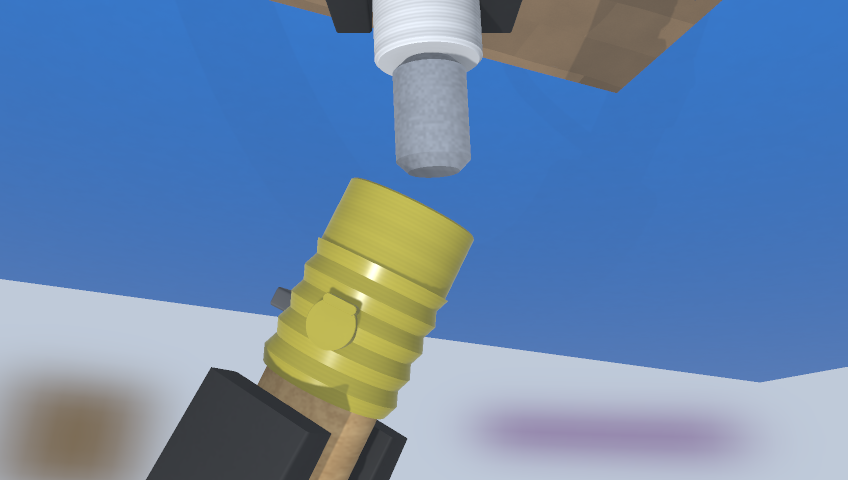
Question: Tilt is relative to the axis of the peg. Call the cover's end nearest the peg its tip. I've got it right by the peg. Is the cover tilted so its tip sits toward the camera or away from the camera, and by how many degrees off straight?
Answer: Tip toward the camera, 2°
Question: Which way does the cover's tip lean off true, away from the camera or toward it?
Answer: Toward
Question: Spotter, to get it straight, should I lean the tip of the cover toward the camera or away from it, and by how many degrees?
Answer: Away from the camera, 2°
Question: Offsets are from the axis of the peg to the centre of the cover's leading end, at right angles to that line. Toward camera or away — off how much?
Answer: 1.9 mm away from the camera.
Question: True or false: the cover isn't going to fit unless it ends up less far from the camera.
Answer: True
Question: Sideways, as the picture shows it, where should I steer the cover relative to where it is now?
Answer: Further right
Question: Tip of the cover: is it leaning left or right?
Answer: Right.
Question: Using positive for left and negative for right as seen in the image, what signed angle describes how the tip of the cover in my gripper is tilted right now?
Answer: -29°
